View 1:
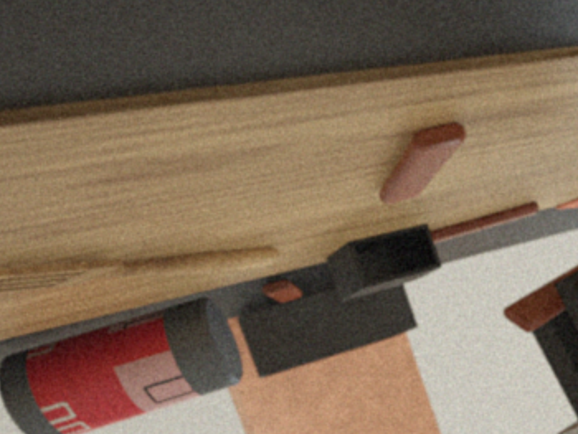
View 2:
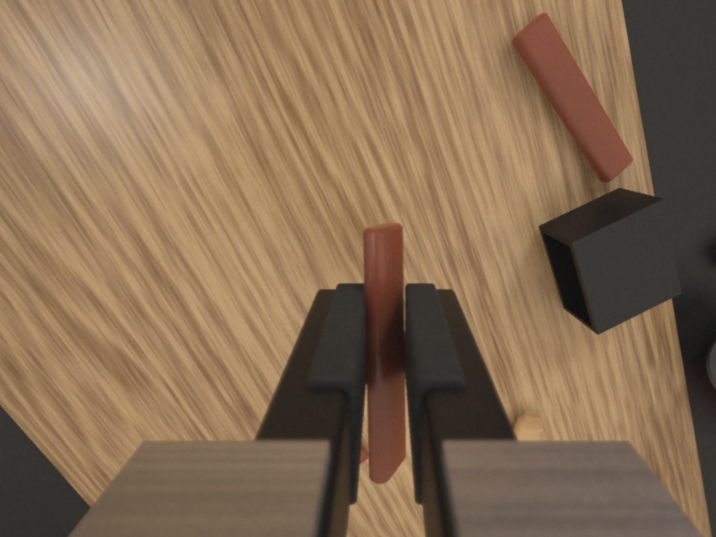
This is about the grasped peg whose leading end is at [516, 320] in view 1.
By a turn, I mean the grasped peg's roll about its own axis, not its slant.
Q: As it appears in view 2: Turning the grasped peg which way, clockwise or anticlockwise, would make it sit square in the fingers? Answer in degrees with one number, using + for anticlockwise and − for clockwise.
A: 29.1

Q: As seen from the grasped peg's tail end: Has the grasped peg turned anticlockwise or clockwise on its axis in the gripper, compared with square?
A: Clockwise

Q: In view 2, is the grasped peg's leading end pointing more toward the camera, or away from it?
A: Away

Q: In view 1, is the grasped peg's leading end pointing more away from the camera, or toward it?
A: Toward

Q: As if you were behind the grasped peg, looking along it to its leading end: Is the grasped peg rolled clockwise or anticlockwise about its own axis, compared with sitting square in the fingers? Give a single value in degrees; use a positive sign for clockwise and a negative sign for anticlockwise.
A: 29.1
